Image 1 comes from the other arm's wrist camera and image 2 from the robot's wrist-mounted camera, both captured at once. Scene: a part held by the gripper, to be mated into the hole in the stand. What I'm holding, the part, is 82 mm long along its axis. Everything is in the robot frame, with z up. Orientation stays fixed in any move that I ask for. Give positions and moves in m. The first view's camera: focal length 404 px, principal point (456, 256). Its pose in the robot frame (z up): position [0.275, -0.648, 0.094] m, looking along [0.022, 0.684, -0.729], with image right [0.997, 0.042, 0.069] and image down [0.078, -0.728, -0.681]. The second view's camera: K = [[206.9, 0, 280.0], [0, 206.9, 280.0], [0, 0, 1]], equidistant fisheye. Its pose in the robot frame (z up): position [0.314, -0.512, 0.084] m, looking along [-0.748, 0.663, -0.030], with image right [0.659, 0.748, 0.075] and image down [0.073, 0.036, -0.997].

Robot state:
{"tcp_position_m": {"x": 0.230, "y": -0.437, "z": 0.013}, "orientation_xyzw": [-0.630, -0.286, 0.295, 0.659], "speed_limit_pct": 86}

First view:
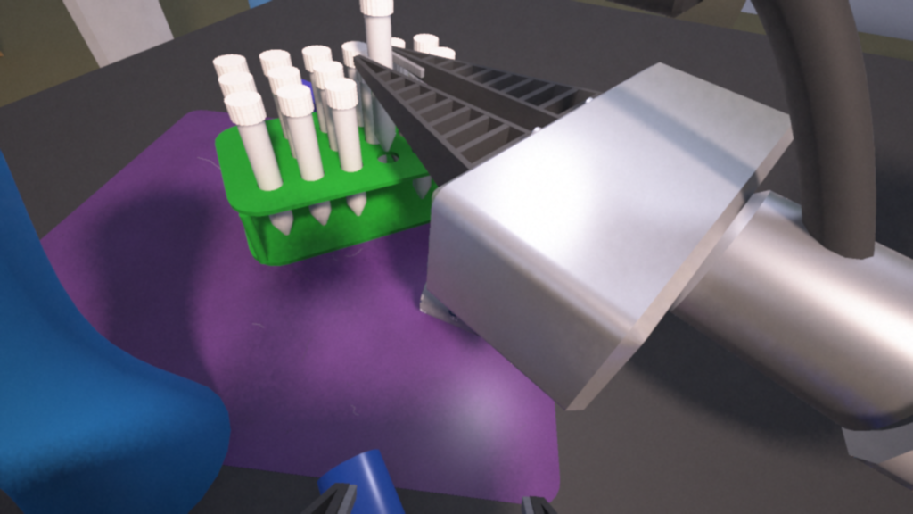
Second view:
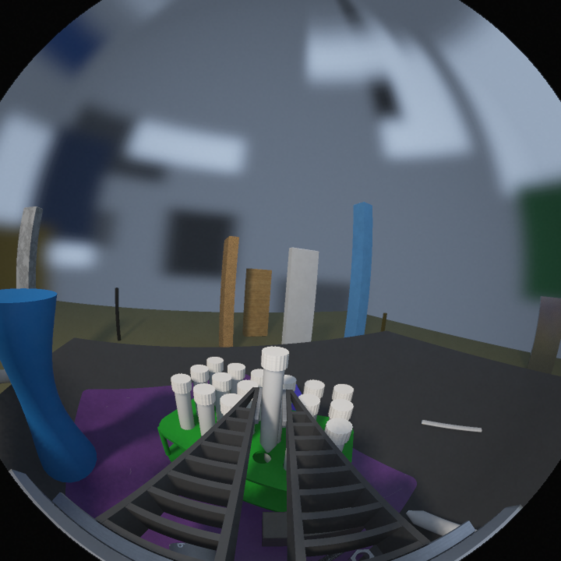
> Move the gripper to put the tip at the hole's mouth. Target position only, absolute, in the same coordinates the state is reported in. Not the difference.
{"x": 0.232, "y": -0.444, "z": 0.013}
